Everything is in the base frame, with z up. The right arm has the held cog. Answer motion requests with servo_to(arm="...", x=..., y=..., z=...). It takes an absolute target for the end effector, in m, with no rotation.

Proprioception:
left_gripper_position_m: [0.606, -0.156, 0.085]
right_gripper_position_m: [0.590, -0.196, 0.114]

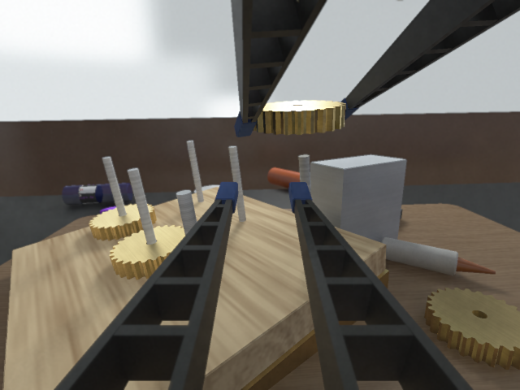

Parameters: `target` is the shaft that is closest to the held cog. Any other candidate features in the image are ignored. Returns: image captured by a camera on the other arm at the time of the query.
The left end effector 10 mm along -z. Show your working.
Now at [0.606, -0.156, 0.085]
Move by [0.000, 0.000, -0.010]
x: 0.606 + 0.000 = 0.606
y: -0.156 + 0.000 = -0.156
z: 0.085 - 0.010 = 0.075
Answer: servo_to(arm="left", x=0.606, y=-0.156, z=0.075)
